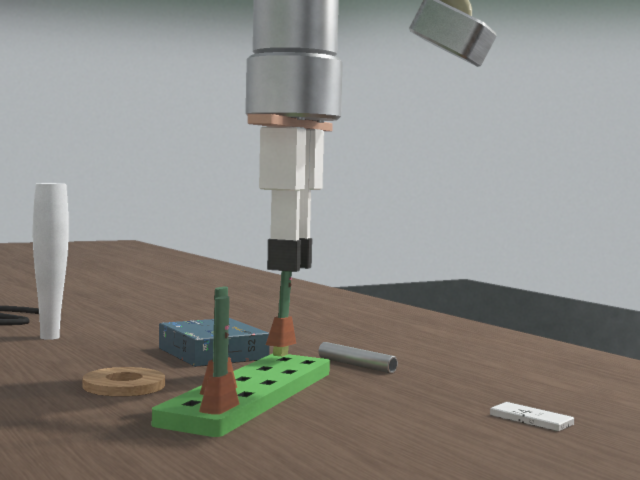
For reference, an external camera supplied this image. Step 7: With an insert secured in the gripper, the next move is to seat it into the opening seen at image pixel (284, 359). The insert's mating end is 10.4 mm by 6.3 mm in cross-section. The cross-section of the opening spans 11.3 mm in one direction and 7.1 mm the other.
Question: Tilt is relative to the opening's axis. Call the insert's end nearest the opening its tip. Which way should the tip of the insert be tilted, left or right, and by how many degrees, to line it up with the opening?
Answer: Right, 2 degrees
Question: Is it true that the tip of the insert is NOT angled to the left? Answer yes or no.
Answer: no
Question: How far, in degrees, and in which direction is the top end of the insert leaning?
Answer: 2° to the right
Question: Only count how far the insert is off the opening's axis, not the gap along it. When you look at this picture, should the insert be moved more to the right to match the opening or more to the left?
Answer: right
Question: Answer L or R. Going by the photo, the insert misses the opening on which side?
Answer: L
